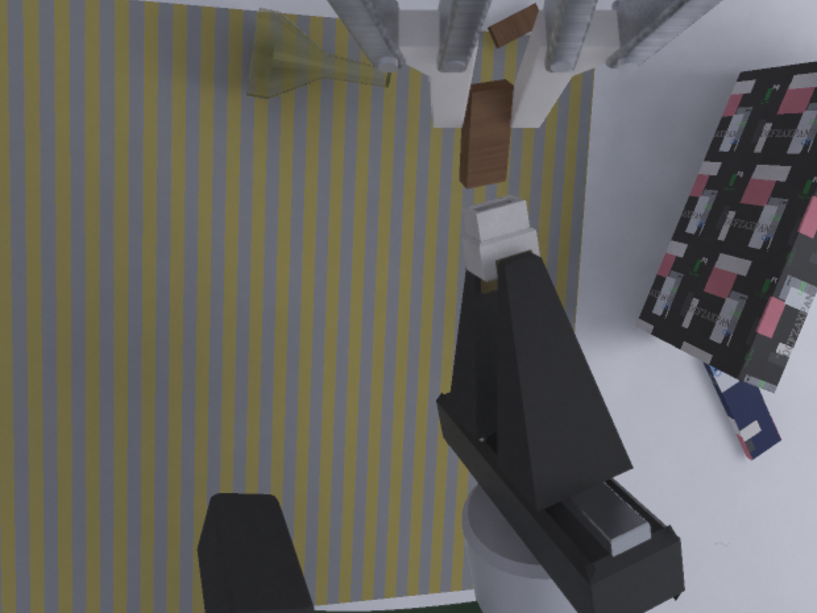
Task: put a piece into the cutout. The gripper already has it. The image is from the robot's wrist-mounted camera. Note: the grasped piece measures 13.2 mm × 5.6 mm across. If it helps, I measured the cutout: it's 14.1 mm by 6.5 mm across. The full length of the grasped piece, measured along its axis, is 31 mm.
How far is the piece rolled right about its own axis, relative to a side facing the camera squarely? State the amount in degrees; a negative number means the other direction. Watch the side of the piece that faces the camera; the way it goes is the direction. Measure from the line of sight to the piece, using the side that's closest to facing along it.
28
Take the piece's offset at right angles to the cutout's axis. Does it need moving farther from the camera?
Yes.
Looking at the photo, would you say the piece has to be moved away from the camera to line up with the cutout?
Yes
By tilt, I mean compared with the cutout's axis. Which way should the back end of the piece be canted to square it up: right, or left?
It should be canted left.
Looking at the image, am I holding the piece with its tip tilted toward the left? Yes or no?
Yes
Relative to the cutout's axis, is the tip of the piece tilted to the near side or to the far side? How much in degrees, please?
18° to the far side
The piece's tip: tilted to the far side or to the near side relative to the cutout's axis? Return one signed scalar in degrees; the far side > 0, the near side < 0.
18
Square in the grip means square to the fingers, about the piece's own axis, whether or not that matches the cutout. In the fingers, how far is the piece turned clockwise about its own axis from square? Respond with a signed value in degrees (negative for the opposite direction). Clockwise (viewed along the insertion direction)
-21
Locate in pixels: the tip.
(482, 180)
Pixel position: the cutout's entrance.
(493, 204)
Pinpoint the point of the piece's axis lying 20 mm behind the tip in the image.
(486, 120)
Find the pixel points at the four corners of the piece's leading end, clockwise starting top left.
(458, 180), (497, 172), (506, 181), (466, 189)
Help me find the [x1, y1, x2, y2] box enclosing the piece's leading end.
[458, 172, 506, 189]
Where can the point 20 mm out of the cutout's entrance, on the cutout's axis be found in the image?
(484, 146)
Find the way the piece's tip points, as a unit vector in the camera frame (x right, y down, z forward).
[0.00, 0.84, 0.54]
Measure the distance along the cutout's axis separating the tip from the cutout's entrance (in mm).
13.5
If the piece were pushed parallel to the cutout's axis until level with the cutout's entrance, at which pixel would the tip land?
(489, 222)
